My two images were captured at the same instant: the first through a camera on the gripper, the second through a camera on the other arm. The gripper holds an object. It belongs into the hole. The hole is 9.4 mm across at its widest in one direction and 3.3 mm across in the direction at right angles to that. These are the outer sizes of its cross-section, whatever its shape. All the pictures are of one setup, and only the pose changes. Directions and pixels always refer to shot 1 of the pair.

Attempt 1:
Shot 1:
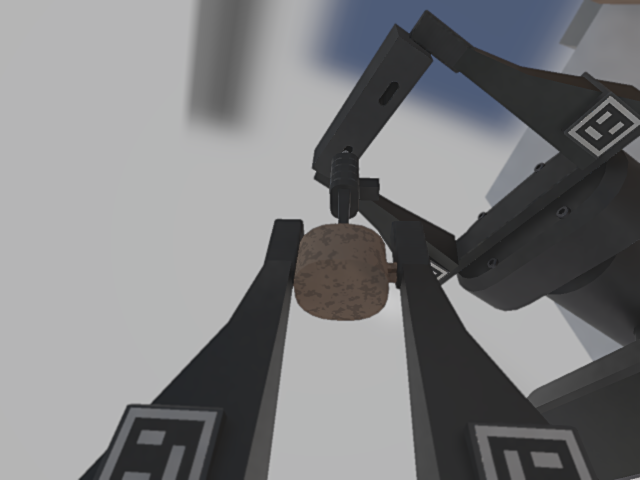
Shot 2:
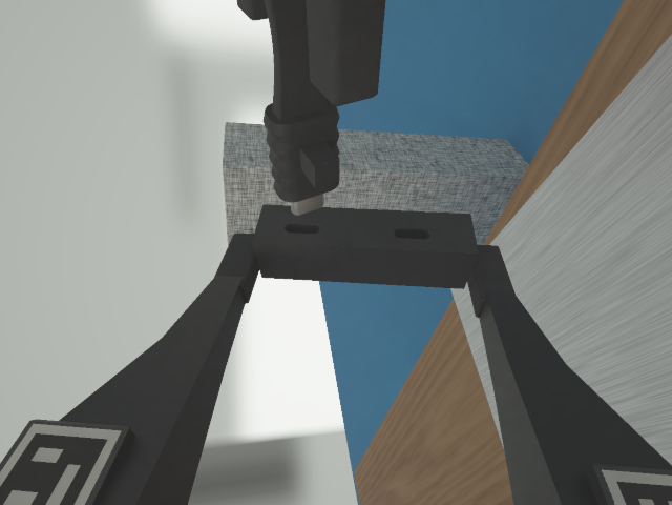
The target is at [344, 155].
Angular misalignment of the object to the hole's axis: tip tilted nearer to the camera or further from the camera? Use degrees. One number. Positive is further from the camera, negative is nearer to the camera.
1
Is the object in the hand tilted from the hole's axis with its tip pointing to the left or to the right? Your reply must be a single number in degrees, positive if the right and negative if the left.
0
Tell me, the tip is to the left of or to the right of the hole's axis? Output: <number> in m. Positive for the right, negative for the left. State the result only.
0.0005
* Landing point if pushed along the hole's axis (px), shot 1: [345, 151]
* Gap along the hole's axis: 0.0069 m

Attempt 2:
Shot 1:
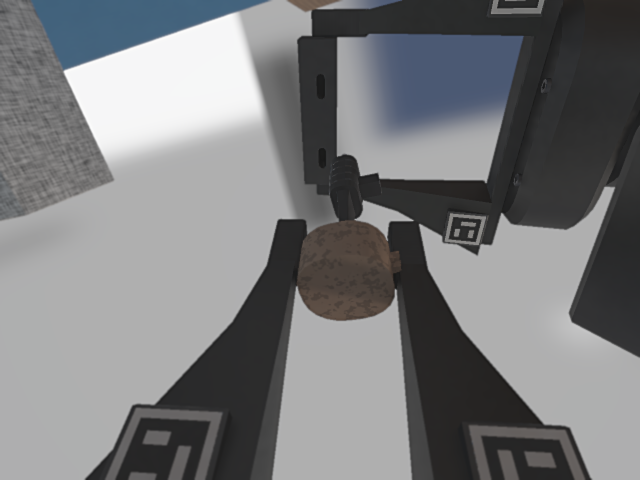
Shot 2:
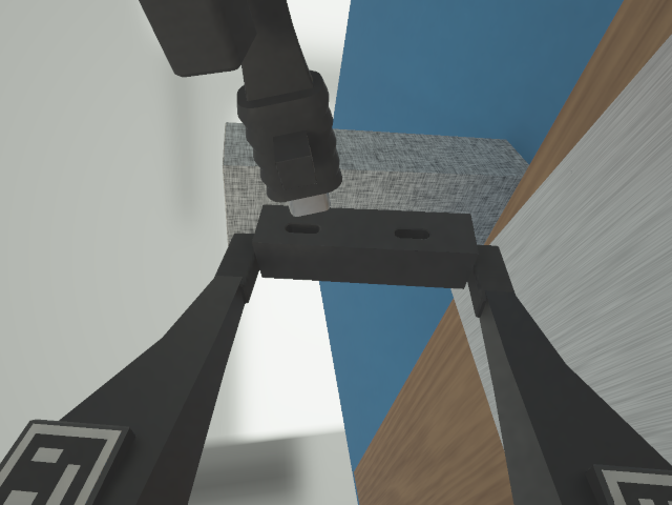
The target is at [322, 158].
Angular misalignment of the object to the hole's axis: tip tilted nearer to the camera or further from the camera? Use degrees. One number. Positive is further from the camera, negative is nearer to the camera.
-6
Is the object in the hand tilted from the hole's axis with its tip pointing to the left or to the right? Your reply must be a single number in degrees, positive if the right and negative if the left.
-2
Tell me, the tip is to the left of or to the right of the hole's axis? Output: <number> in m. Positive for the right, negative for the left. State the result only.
0.0102
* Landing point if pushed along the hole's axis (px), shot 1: [346, 147]
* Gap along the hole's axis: 0.0177 m

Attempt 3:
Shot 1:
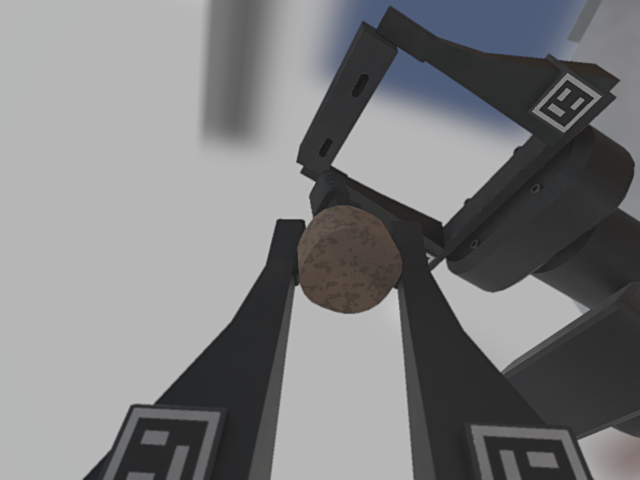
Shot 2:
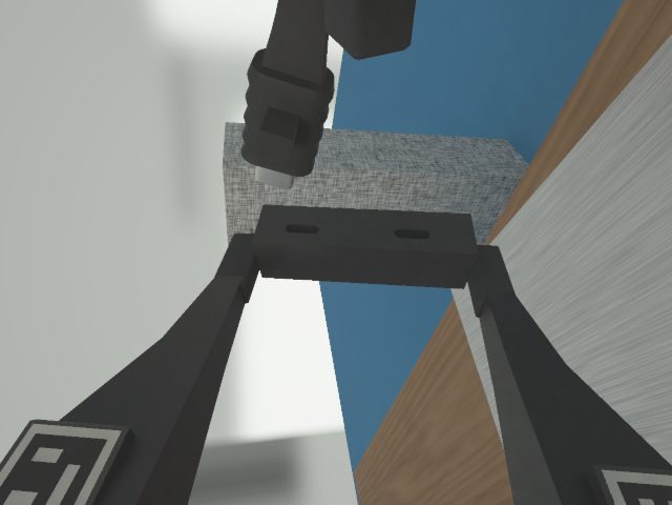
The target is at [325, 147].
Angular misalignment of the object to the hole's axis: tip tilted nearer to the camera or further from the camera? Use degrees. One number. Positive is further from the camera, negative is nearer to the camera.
14
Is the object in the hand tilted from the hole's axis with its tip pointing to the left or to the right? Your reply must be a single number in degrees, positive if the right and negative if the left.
-8
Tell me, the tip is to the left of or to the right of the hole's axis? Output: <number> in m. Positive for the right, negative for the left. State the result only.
0.0011
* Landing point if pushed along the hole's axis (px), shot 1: [326, 159]
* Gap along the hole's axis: 0.0184 m

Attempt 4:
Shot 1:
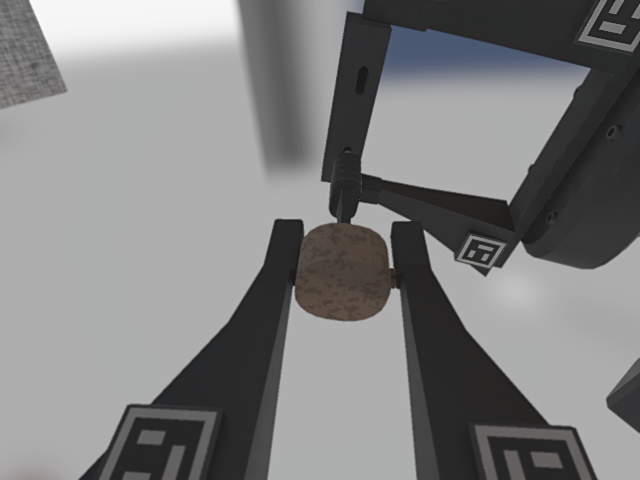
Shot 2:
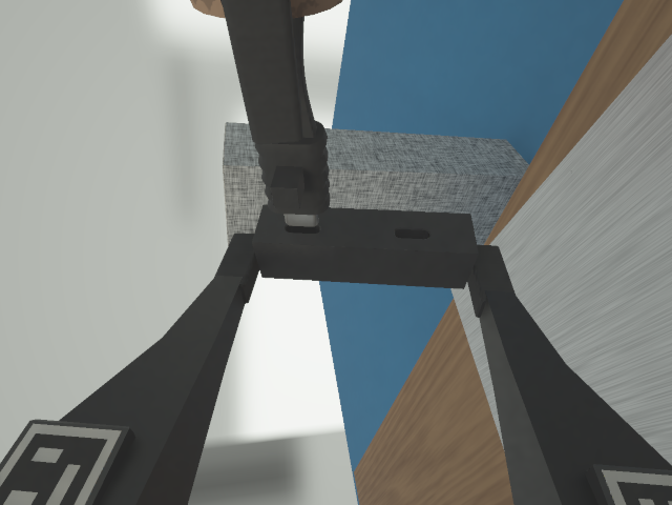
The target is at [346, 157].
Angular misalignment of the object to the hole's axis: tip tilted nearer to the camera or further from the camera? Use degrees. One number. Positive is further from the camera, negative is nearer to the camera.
0
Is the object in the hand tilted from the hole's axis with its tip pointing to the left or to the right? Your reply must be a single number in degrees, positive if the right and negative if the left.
0
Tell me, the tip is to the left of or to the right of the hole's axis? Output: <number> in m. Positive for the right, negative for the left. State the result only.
0.0000
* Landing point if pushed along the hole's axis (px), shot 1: [346, 157]
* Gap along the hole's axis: 0.0021 m

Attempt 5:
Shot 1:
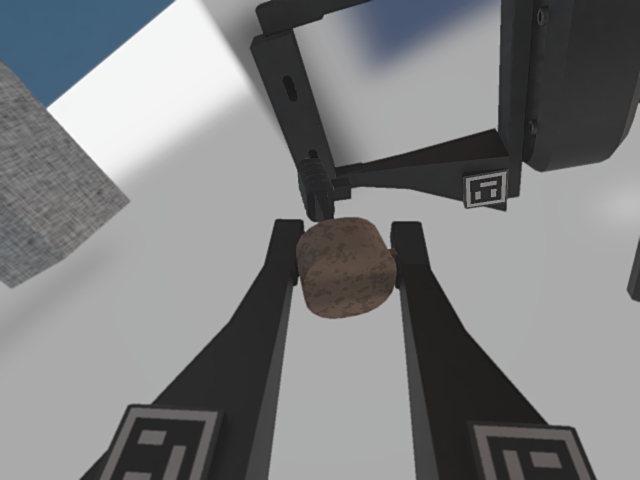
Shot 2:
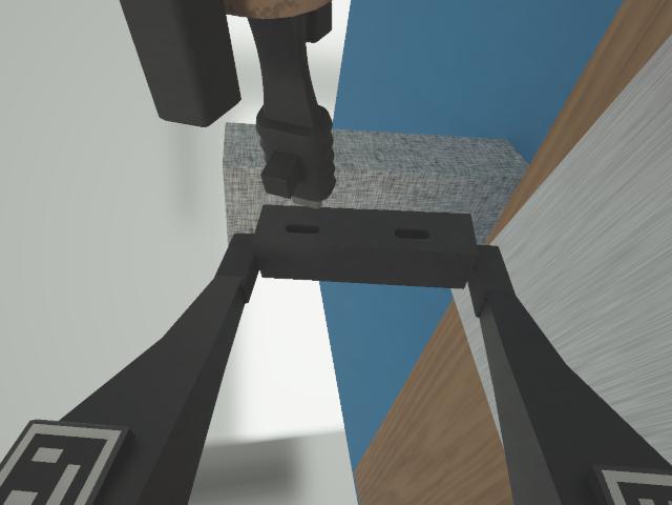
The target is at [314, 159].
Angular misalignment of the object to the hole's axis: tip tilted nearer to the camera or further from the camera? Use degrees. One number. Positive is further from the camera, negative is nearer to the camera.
2
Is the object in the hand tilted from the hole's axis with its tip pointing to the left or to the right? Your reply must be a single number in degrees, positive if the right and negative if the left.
-9
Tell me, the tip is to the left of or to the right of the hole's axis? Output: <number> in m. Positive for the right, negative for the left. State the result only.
-0.0030
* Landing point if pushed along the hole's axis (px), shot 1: [307, 158]
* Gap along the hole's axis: 0.0071 m
